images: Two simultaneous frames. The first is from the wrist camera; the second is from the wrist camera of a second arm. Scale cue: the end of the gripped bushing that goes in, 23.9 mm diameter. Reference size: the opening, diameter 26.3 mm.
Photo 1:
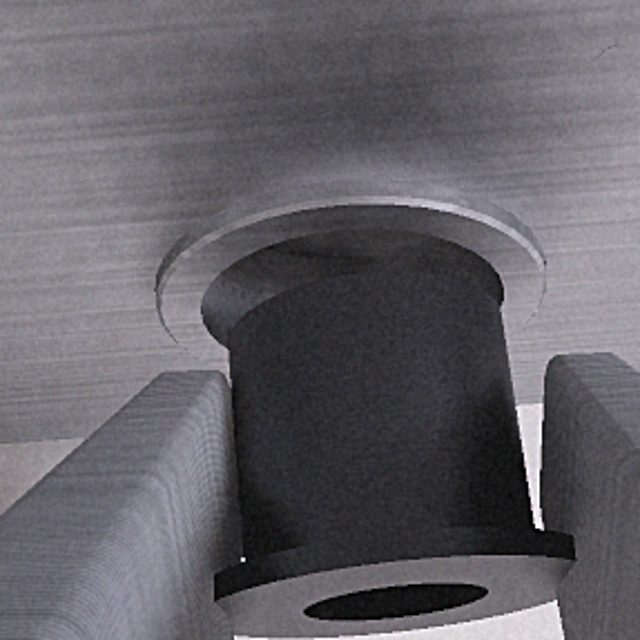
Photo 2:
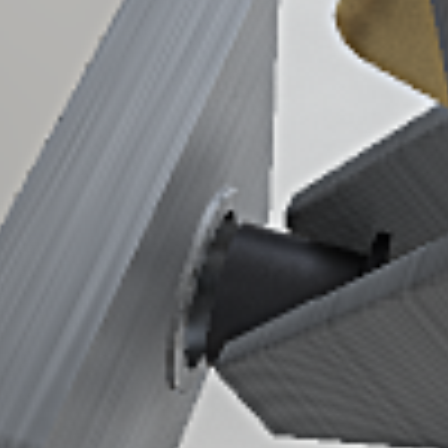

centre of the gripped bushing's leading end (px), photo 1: [365, 337]
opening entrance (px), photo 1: [353, 311]
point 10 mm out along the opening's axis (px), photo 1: [360, 417]
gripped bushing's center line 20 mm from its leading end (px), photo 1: [391, 560]
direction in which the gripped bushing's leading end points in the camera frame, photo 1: [-0.11, -0.95, 0.28]
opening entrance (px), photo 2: [211, 290]
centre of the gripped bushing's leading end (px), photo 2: [225, 293]
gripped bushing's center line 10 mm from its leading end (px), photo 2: [285, 310]
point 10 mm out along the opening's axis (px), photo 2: [270, 307]
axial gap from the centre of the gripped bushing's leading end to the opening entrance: 2.2 mm
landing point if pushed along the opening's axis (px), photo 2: [213, 289]
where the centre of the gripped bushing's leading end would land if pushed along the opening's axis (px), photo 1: [363, 315]
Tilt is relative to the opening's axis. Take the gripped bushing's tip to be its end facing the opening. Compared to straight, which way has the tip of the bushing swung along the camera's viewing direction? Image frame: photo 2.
Toward the camera
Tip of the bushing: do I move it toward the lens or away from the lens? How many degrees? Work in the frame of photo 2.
Away from the lens, 3°
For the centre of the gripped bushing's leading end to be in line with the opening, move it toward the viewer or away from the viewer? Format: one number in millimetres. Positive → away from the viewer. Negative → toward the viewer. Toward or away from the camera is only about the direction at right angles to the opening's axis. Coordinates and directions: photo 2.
-1.3
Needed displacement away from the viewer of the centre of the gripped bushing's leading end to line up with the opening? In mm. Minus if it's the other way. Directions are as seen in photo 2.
-1.3
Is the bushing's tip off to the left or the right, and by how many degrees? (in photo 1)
The left, 2°
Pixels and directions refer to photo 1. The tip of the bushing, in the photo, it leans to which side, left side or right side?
left
